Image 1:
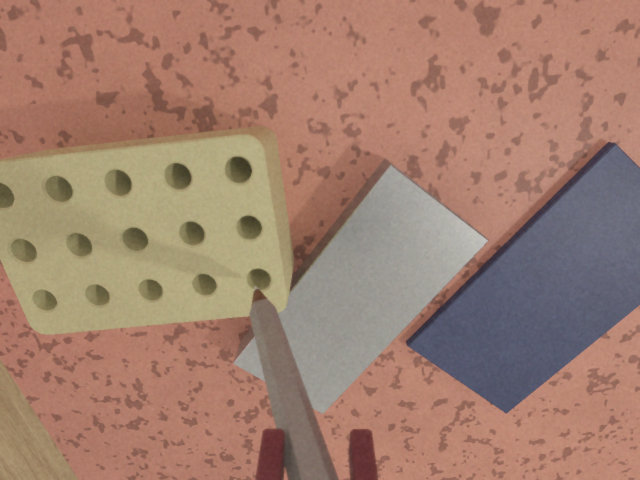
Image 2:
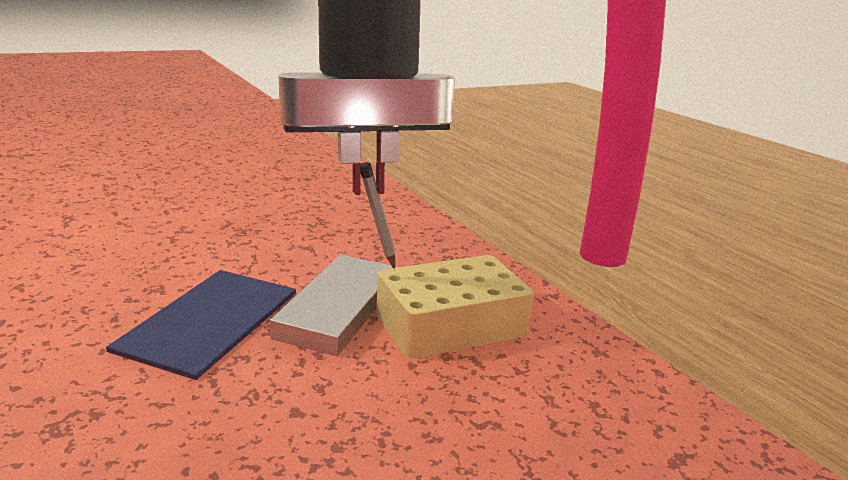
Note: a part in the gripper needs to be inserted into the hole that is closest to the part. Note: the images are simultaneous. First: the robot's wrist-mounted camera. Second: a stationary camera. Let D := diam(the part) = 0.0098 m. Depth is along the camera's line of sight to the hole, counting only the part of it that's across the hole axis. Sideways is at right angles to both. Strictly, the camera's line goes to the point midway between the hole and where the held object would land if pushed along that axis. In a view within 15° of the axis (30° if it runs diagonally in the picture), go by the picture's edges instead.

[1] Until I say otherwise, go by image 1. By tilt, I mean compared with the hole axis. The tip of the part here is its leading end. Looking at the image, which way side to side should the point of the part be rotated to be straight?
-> Right
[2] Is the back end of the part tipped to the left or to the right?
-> right
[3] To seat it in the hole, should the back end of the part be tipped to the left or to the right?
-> left
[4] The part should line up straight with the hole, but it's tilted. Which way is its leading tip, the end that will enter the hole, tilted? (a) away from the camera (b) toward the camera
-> a
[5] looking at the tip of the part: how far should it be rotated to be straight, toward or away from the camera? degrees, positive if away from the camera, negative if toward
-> -6°
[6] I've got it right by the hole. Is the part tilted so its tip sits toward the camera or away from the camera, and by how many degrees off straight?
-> Tip away from the camera, 6°
